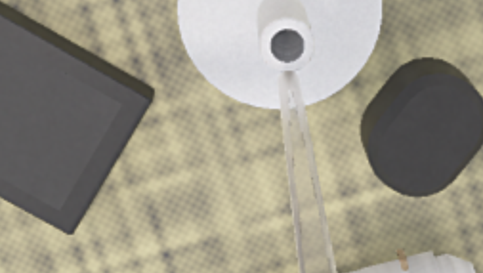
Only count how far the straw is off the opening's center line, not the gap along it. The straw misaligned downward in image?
Yes
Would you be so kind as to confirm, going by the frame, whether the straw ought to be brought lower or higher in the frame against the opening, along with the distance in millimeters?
Higher, 4.6 mm
